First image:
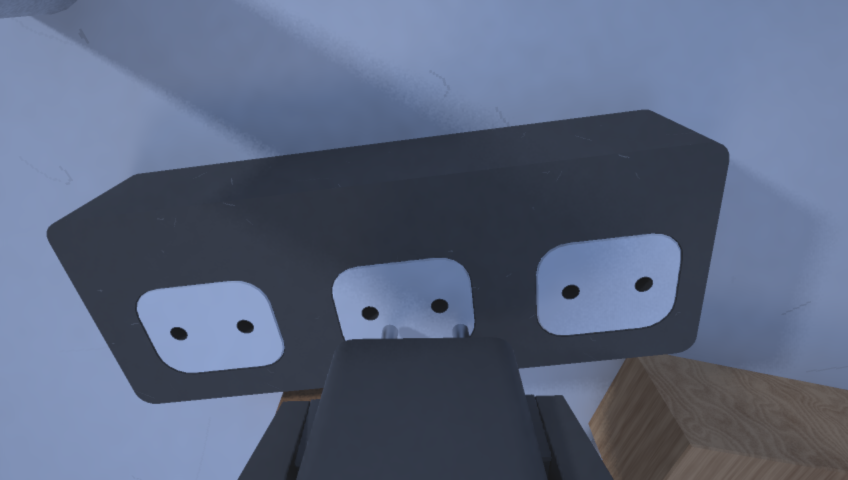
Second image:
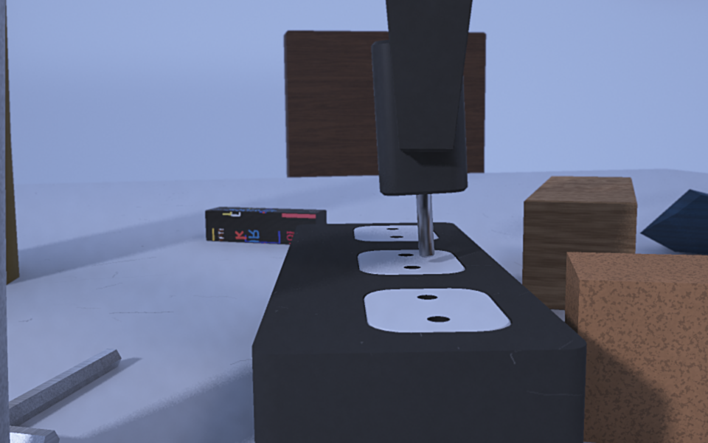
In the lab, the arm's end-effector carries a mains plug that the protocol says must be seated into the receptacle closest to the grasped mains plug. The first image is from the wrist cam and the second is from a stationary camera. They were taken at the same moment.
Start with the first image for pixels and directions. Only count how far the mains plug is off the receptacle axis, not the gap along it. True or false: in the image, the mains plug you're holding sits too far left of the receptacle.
False
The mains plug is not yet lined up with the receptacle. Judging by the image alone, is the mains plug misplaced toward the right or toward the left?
Toward the right
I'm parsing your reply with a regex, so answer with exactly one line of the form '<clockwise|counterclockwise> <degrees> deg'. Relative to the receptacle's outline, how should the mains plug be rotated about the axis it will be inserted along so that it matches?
counterclockwise 5.9 deg
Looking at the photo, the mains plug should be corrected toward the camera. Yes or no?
Yes
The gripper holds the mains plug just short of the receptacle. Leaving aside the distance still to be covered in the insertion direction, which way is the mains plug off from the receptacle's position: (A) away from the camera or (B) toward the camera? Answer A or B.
A
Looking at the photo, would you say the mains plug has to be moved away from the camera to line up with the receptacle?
No
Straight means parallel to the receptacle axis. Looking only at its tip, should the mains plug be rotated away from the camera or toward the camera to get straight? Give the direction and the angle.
Toward the camera, 3.0°
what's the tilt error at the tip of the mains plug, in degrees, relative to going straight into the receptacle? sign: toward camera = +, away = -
-3.0°
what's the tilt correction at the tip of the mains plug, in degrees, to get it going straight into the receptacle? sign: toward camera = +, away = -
+3.0°
